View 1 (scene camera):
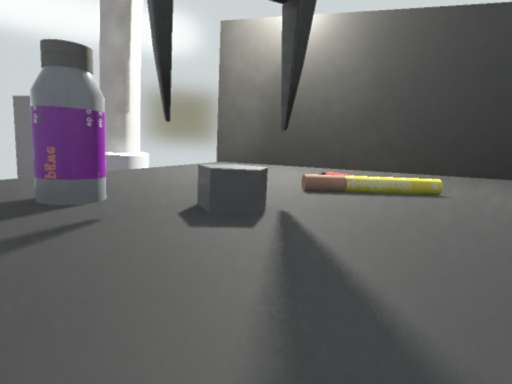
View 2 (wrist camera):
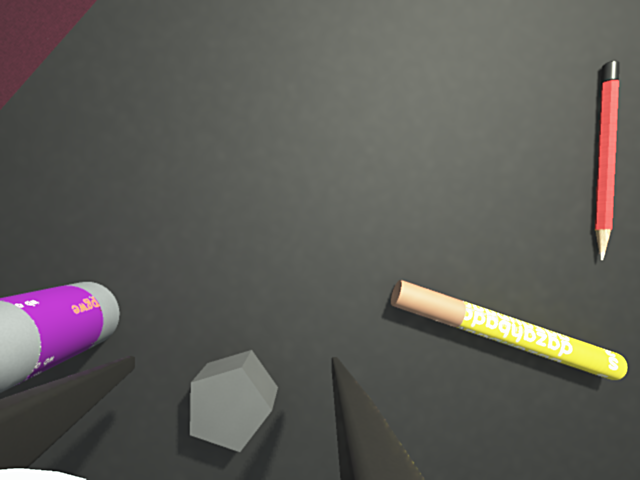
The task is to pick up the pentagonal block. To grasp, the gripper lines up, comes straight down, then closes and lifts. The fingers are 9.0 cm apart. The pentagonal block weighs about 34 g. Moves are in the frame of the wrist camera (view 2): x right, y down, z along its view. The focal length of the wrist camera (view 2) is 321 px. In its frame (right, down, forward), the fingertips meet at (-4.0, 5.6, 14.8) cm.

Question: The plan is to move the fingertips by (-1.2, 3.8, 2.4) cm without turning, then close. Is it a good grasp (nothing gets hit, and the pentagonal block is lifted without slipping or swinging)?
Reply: No.

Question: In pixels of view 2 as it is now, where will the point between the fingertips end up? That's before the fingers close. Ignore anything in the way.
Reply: (222, 416)

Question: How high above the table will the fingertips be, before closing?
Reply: 3.1 cm

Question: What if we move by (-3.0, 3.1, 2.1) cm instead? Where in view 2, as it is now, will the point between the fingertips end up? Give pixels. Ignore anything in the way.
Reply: (187, 406)
